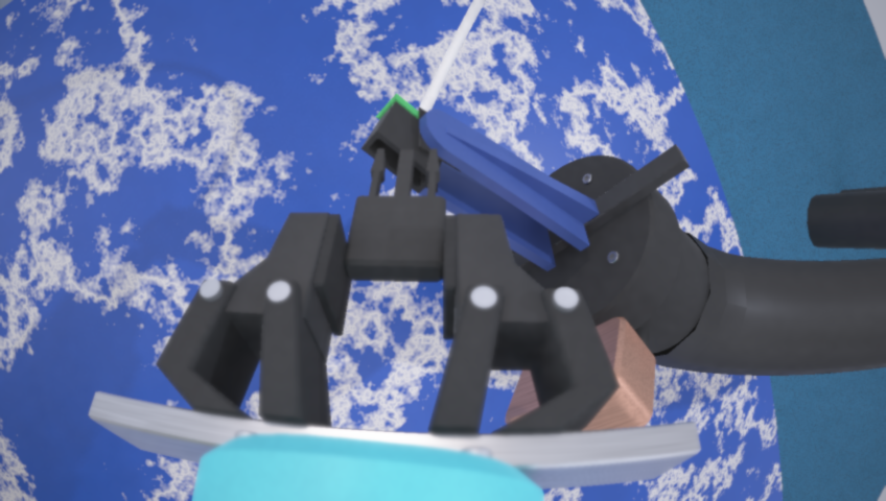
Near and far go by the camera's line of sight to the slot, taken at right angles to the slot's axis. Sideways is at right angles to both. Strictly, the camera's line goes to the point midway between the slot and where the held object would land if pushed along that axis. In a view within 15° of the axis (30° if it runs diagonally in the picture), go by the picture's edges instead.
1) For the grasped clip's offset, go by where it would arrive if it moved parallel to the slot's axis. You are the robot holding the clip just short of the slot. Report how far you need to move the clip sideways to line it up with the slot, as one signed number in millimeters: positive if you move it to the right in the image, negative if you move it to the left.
-1.5 mm
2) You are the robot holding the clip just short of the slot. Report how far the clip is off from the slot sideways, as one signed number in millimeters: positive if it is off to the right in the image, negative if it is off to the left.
+1.5 mm
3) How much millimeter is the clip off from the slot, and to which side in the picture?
1.5 mm to the right
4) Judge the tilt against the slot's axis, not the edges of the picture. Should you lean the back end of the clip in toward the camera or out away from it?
toward
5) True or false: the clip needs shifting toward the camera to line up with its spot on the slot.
False
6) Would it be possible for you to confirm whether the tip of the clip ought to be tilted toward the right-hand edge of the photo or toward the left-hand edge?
It ought to be tilted toward the right-hand edge.
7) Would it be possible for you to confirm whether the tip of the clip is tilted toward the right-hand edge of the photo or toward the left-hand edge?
It is tilted toward the left-hand edge.
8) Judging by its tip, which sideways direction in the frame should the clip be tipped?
Right
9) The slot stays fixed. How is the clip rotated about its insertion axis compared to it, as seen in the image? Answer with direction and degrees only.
counterclockwise 40 degrees
